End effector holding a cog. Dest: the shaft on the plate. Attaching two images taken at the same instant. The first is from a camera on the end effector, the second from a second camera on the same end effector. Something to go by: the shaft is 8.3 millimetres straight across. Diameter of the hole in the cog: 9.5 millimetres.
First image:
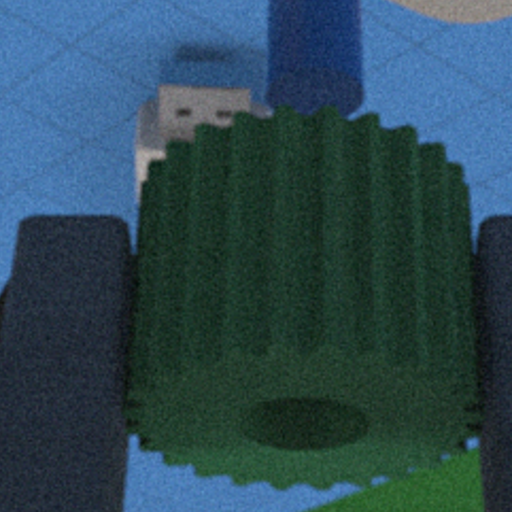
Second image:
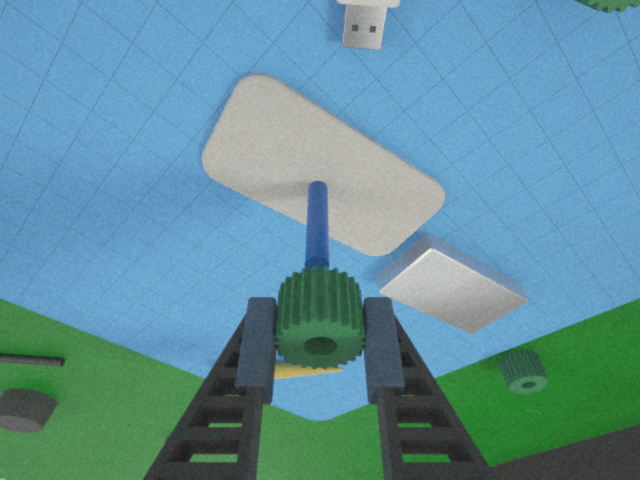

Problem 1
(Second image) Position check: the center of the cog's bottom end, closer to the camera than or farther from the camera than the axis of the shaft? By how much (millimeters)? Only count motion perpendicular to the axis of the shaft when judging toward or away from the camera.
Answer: farther, 2 mm
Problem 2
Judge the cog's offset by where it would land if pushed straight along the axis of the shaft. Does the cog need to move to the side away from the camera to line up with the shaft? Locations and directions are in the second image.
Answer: No
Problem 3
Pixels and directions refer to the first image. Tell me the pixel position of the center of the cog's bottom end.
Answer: x=304, y=196
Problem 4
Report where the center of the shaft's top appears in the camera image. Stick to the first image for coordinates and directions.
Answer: x=315, y=96
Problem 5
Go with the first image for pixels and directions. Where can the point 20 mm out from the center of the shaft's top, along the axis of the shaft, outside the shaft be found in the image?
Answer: x=317, y=313
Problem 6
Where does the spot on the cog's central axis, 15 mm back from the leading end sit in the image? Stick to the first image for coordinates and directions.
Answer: x=303, y=377
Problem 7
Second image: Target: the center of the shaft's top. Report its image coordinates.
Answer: x=317, y=265
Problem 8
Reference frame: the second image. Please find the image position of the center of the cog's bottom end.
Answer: x=319, y=293
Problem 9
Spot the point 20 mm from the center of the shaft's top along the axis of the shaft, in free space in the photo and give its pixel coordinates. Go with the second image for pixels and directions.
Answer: x=316, y=315
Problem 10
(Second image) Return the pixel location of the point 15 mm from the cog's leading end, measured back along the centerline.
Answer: x=320, y=335
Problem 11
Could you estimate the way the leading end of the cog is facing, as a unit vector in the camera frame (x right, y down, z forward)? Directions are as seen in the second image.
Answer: [-0.01, -0.68, 0.74]
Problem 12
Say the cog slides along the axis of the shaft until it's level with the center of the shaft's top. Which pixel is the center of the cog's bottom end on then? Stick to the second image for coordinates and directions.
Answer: x=319, y=268
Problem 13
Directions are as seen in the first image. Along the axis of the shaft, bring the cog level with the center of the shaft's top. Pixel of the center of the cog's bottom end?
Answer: x=304, y=85
